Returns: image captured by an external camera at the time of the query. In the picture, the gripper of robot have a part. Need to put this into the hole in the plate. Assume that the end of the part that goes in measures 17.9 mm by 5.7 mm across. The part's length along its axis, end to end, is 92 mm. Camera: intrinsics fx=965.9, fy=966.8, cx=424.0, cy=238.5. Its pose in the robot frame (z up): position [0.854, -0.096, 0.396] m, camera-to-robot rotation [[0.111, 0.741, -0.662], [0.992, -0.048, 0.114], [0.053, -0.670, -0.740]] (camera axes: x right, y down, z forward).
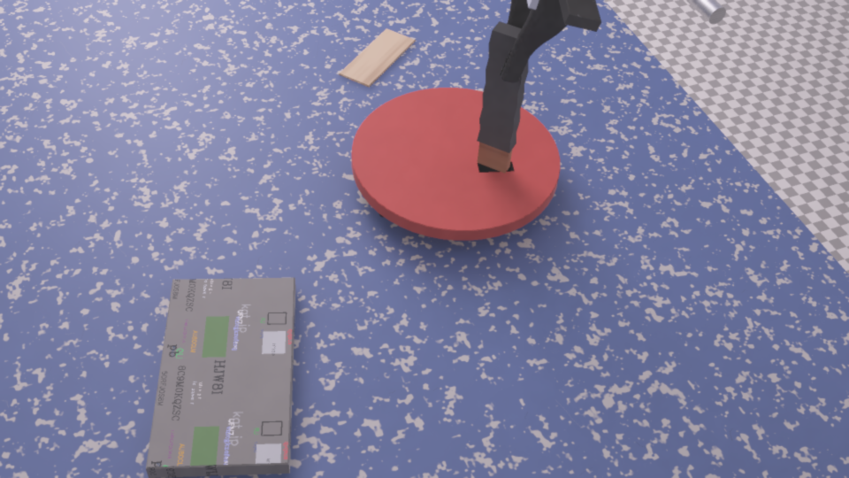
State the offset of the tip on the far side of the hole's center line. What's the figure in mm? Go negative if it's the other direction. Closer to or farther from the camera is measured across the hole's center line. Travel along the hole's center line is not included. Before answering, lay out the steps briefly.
Tip at (493, 165), hole at (495, 167)
Gap along the axis ≈ 0.2 mm
Pushed straight in, it lands at (493, 165)
Its miss has a component of 1.3 px to the far side
Scale that way ≈ 1.2 px/mm
Offset = 1.3 / 1.2 = 1.1 mm
Final answer: +1.1
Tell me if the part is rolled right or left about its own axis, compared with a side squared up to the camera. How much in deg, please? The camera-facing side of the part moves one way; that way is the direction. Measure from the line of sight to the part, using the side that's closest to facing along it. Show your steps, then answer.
Across its tip, its midline runs from (479, 159) to (506, 170)
Square to the camera, that would run from (478, 163) to (508, 167)
So it's rolled about 19° left
Final answer: left, 19 deg
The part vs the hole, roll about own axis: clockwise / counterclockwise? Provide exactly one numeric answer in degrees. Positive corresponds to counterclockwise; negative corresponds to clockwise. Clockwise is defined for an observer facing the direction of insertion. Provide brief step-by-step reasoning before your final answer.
Across its tip, its midline runs from (479, 159) to (506, 170)
Matched to the hole, that would run from (478, 165) to (507, 164)
So it's rolled about 34° clockwise
Final answer: -34
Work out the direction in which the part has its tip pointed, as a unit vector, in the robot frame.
[0.00, 0.00, -1.00]
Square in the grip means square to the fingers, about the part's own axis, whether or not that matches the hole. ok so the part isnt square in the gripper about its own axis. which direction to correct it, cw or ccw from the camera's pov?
ccw
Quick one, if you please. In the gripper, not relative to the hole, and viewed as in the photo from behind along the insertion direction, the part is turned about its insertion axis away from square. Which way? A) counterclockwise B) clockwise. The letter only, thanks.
B
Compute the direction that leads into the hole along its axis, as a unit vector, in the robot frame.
[0.00, 0.00, -1.00]
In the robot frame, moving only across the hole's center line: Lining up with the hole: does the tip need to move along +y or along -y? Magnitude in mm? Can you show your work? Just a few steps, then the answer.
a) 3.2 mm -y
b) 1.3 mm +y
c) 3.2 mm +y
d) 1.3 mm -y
Move right ≈ 1.6 mm, along [0.26, 0.97, 0.00]
Move to the far side ≈ -1.1 mm, along [-0.97, 0.26, 0.00]
y: 1.6 × 0.97 + -1.1 × 0.26 = 1.3 mm
Final answer: b
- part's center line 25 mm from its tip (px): (498, 132)
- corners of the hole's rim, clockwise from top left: (477, 162), (512, 161), (514, 171), (479, 172)
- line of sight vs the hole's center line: 47 deg
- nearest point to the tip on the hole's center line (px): (495, 166)
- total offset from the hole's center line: 1.9 mm
